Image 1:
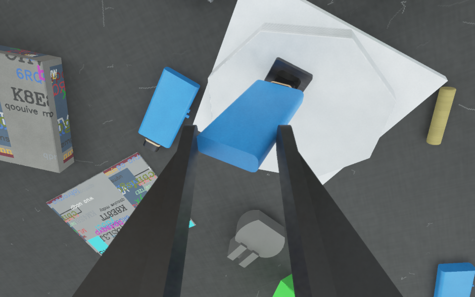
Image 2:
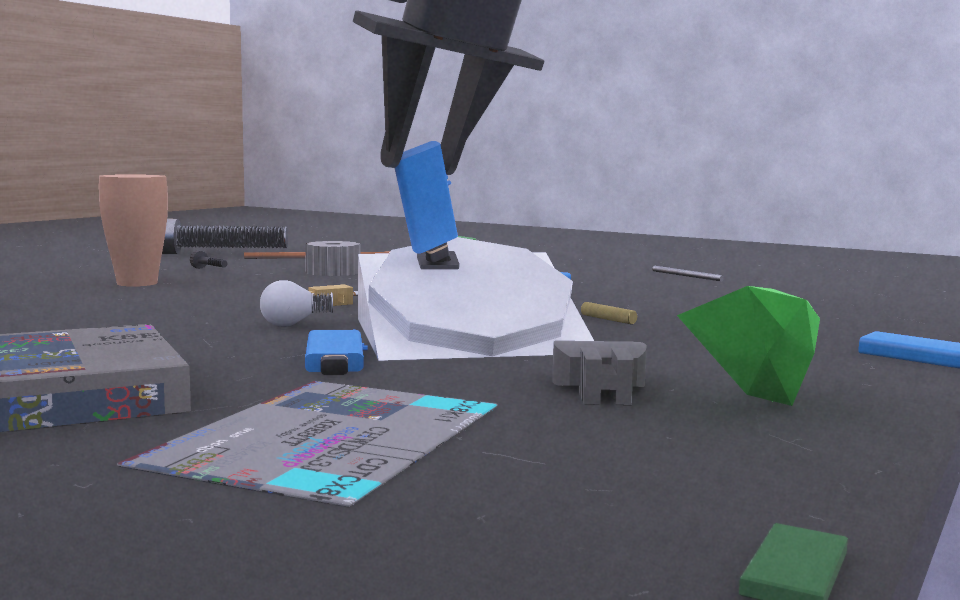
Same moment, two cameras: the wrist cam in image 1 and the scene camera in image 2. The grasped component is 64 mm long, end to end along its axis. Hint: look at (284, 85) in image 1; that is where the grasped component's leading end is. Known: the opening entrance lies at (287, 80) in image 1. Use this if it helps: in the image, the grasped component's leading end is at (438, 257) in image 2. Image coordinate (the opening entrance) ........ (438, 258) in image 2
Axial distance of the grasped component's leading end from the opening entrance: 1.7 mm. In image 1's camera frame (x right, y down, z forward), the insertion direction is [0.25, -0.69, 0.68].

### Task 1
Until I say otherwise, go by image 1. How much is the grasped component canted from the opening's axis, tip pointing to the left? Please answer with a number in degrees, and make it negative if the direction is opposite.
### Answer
-13

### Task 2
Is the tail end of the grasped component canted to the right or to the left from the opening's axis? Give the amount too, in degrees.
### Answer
left, 13°

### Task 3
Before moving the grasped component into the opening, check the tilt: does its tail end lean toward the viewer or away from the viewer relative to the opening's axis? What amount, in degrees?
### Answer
toward, 5°

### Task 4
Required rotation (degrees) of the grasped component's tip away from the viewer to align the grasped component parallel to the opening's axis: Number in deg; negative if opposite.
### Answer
-5

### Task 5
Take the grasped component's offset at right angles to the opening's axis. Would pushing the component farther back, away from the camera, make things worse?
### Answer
Yes

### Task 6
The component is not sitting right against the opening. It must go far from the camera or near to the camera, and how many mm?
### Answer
Near to the camera, by 1.9 mm.

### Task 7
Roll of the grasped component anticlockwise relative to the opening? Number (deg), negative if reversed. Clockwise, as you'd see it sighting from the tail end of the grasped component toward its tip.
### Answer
22

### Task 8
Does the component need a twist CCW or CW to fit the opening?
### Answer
It needs a 22° twist CW.

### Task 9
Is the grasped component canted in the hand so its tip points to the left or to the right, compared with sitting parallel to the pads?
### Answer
right

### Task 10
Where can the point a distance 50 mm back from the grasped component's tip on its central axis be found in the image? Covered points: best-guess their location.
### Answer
(242, 134)

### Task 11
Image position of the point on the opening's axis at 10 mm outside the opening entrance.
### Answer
(284, 91)

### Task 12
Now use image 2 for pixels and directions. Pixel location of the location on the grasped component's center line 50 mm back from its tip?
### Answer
(421, 174)

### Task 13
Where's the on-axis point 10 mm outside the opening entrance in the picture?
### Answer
(439, 241)

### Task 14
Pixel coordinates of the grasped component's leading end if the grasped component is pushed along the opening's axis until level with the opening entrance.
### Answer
(438, 259)

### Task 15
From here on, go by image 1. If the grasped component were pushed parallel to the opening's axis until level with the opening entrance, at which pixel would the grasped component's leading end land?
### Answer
(284, 83)

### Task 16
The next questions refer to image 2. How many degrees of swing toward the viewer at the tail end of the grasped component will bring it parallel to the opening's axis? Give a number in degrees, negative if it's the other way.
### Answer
-2
